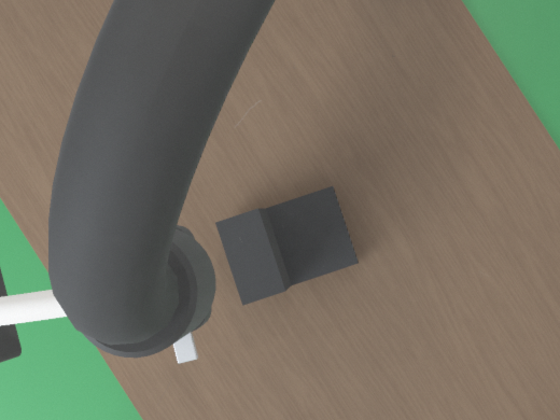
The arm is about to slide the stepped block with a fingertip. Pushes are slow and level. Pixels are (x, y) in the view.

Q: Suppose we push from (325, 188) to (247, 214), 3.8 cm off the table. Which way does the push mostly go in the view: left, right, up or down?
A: left

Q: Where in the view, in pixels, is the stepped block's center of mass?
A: (269, 250)

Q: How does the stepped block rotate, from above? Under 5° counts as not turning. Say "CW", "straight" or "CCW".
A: CCW
